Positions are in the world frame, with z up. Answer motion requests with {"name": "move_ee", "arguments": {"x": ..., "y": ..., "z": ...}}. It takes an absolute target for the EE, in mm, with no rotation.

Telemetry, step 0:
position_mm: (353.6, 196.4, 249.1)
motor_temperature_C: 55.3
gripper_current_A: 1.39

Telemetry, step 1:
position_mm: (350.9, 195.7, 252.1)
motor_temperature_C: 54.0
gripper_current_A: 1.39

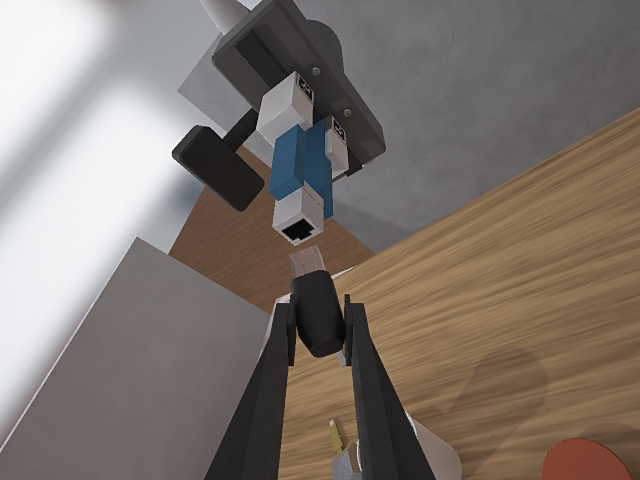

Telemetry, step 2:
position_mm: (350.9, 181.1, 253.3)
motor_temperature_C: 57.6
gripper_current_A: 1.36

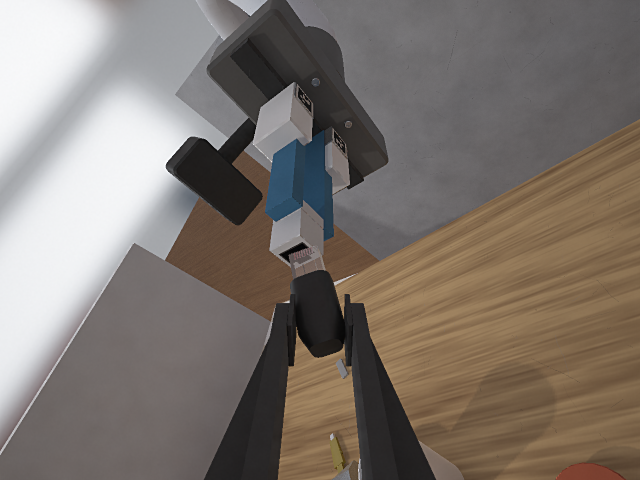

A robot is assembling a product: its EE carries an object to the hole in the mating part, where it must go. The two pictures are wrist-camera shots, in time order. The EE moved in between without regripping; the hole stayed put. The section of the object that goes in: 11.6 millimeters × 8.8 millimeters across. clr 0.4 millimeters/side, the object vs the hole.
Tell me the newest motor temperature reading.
57.6 C
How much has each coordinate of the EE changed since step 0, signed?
(-2.7, -15.3, 4.2)
